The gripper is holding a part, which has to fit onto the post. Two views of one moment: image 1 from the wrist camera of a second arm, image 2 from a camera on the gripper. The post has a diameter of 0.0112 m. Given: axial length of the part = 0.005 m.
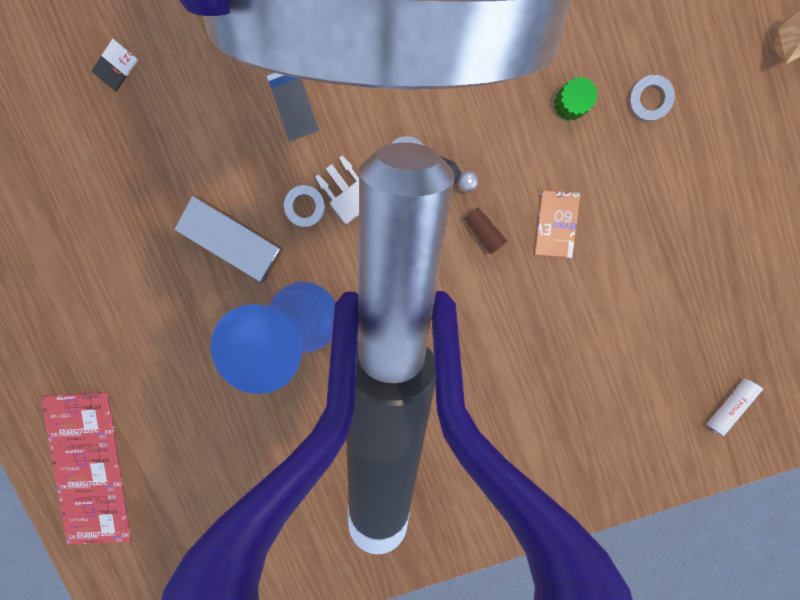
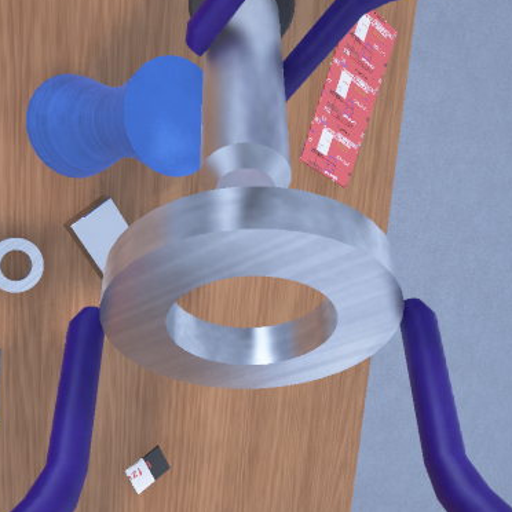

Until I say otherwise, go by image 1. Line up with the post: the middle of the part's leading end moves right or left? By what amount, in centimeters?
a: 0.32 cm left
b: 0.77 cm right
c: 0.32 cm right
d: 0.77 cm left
c
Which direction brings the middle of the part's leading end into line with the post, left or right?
Right
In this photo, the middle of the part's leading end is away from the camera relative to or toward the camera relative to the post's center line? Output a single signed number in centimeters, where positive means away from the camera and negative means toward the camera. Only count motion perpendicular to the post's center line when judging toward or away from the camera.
0.26
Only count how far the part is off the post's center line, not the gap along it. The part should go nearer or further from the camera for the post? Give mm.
Nearer, 2.6 mm.
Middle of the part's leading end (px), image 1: (385, 34)
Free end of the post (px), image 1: (408, 155)
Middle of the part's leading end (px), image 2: (250, 286)
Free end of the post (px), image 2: (245, 190)
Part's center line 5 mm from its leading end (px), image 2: (251, 322)
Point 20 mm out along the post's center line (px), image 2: (248, 333)
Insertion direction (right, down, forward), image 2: [-0.02, -0.85, 0.52]
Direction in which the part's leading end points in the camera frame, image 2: [-0.02, -0.85, 0.52]
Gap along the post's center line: 1.12 cm
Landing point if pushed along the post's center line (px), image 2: (248, 213)
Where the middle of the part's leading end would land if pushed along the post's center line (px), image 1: (381, 144)
